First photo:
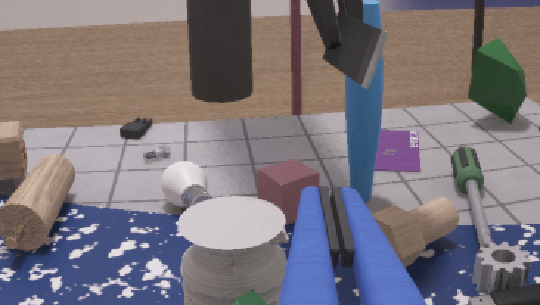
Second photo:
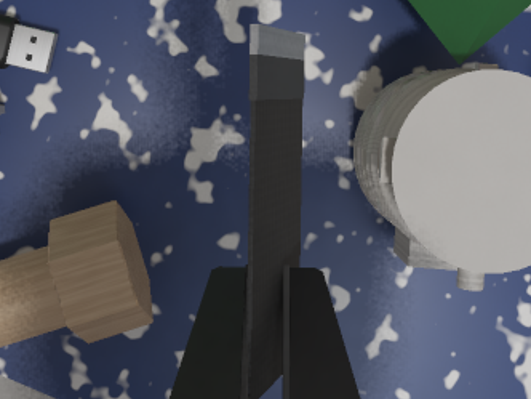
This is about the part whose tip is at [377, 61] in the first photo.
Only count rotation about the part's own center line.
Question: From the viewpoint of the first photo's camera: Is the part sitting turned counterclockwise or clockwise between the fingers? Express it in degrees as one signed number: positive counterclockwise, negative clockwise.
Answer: -17.9
